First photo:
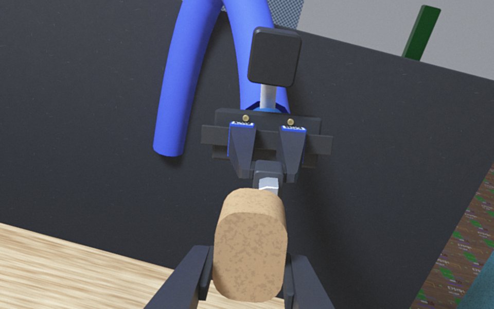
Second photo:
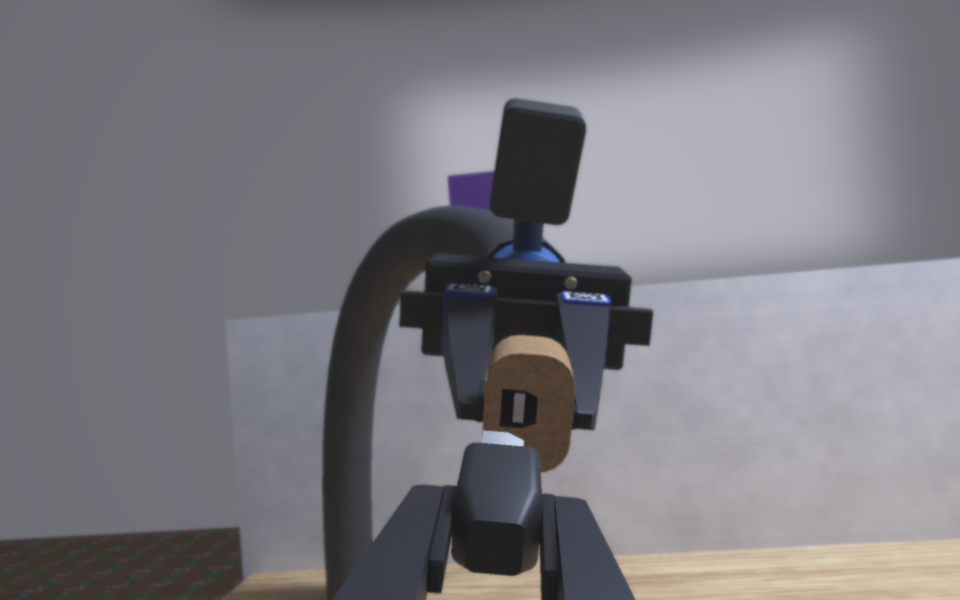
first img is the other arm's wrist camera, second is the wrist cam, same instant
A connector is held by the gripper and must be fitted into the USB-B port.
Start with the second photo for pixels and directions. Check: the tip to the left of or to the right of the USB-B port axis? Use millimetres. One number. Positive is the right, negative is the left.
-2.9

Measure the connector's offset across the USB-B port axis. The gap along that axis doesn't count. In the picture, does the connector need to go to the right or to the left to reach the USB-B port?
It needs to go to the right.

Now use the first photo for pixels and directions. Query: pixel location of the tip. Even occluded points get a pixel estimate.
(267,197)

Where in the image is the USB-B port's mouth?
(258,226)

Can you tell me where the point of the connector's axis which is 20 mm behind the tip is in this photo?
(267,180)

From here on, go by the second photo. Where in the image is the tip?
(502,453)

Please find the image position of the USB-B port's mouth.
(518,409)

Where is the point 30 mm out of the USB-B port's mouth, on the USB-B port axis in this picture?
(518,461)

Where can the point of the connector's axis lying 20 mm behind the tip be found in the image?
(498,500)

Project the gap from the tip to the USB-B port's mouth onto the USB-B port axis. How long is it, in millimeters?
26.5 mm

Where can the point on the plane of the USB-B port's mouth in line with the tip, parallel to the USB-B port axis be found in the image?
(505,408)

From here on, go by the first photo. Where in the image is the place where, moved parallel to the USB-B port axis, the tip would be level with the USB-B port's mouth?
(267,227)
